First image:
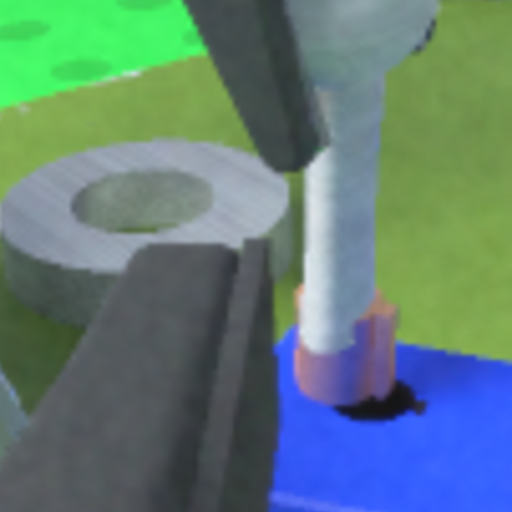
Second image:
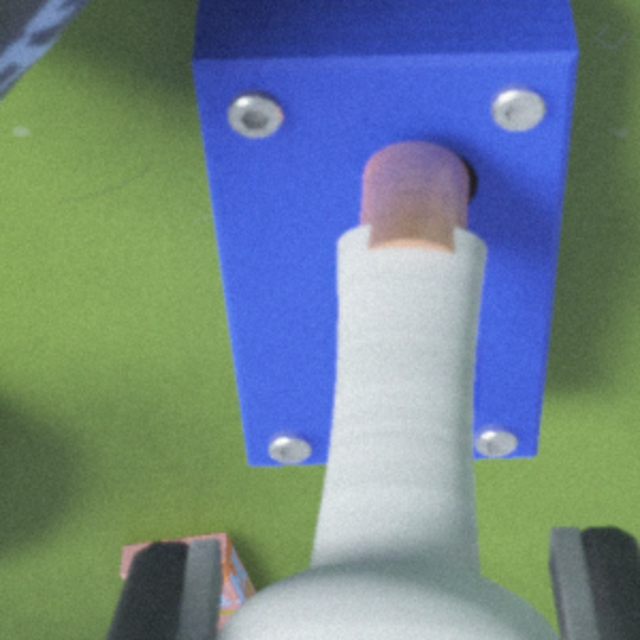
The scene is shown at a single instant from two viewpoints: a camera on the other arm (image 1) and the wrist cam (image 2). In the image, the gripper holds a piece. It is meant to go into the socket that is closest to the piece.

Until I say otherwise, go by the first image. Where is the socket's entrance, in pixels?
[372, 398]

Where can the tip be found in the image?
[337, 380]

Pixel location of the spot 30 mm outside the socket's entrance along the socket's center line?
[369, 173]

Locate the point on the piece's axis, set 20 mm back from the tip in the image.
[341, 241]

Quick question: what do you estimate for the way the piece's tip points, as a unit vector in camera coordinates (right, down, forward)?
[-0.07, 0.82, 0.57]

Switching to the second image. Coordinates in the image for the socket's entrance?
[426, 185]

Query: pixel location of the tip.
[416, 174]

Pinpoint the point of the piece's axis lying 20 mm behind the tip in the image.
[407, 343]

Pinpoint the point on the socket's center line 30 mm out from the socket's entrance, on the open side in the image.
[441, 429]

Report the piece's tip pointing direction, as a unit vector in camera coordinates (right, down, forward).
[0.04, -0.77, 0.64]

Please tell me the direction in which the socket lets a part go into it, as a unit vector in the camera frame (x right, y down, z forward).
[-0.04, -0.72, 0.70]

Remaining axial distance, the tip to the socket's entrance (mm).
3 mm

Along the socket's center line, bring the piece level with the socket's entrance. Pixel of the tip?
[415, 156]

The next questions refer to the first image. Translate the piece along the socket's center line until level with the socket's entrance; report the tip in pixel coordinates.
[338, 397]

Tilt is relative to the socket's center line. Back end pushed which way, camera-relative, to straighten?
Away from the camera.

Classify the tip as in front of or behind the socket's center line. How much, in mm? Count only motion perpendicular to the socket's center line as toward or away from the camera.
0 mm

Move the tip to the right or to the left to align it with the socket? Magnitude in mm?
4 mm right

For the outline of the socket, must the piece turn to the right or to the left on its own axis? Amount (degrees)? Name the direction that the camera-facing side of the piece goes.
0.0 degrees

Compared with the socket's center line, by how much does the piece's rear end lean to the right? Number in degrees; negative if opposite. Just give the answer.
+2.6
